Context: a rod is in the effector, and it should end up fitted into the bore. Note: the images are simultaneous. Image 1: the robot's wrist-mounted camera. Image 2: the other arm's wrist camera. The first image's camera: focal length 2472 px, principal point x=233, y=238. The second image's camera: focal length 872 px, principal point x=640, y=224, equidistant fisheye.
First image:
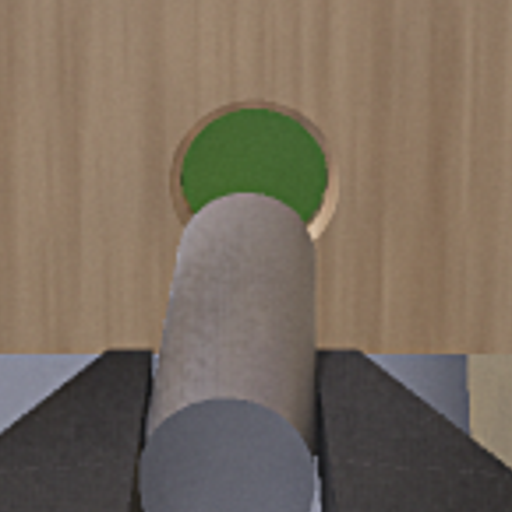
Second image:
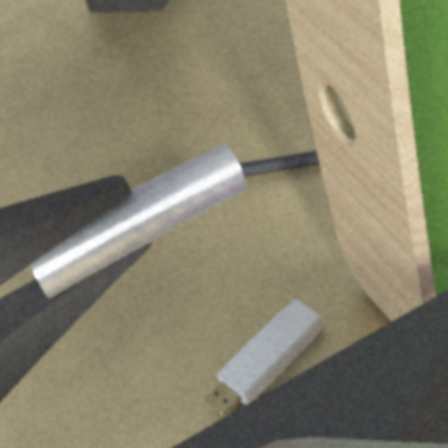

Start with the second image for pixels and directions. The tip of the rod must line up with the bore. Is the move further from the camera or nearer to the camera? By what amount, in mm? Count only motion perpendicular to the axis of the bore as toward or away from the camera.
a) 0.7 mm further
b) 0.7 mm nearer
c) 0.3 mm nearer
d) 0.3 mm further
a
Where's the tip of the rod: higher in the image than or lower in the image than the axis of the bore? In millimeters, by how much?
Higher, 0.5 mm
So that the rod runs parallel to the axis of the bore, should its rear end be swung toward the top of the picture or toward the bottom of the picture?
Down
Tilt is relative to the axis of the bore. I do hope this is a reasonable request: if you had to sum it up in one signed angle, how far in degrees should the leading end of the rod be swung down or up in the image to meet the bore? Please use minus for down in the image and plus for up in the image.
+2.1°
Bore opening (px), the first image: x=254, y=182
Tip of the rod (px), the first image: x=246, y=259
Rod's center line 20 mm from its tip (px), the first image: x=239, y=341
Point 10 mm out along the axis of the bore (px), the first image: x=255, y=211
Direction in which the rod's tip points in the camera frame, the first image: [0.03, -0.29, 0.96]
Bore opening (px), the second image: x=337, y=114
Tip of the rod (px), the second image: x=234, y=167
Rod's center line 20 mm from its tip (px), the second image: x=148, y=211
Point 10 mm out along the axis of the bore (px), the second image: x=297, y=135
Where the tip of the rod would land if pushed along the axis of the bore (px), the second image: x=337, y=112
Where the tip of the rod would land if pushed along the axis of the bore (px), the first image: x=245, y=180
